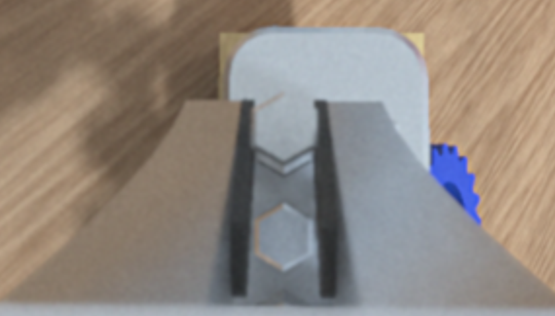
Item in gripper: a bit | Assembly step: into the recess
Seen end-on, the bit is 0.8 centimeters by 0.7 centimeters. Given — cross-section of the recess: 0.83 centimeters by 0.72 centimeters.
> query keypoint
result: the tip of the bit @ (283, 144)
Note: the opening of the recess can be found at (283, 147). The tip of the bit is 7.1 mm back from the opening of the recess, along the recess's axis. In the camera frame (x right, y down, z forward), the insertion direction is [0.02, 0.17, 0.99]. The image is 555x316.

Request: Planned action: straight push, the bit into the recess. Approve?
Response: Yes. It's lined up and straight, so guide it straight in.
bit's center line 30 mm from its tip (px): (284, 128)
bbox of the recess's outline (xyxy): [258, 119, 309, 175]
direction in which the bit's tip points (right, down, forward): [0.02, 0.17, 0.98]
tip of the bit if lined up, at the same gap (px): (283, 144)
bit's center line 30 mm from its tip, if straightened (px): (284, 128)
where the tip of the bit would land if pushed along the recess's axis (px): (283, 147)
